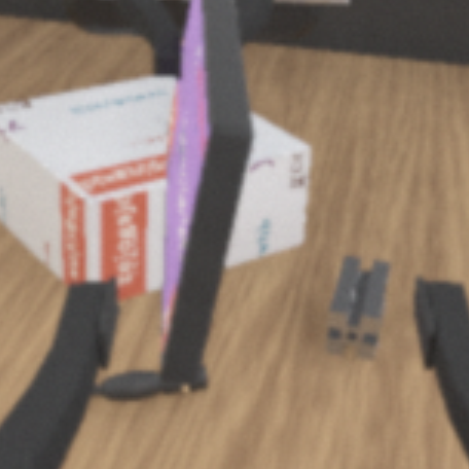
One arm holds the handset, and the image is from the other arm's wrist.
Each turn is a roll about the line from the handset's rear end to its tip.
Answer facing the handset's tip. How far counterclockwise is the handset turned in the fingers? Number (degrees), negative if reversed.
-9.1
